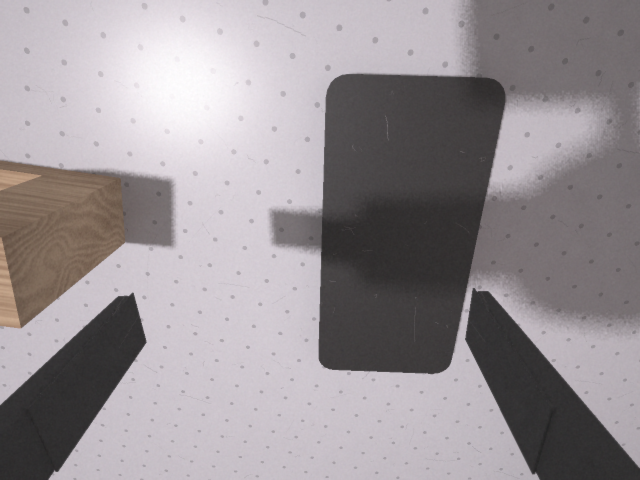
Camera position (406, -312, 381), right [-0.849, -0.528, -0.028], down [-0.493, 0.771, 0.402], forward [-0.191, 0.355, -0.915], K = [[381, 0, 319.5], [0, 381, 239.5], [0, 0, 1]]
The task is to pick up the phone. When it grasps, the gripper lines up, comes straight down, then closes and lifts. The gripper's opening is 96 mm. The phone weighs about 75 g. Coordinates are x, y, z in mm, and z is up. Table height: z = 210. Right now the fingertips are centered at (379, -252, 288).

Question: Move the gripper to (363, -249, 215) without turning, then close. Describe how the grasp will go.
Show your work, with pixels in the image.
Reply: Open fingertips: (239, 248) and (440, 244)
Their height above the table: 5 mm
Way in: a finger hits the phone at (440, 263).
Answer: A finger hits the phone on the way in.

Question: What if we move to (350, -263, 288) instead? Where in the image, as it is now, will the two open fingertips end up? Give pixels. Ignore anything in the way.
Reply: (241, 336) and (568, 333)

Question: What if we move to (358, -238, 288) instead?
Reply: (184, 378) and (488, 377)

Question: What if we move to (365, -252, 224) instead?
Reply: (232, 249) and (445, 245)

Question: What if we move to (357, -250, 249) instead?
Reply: (232, 289) and (473, 285)
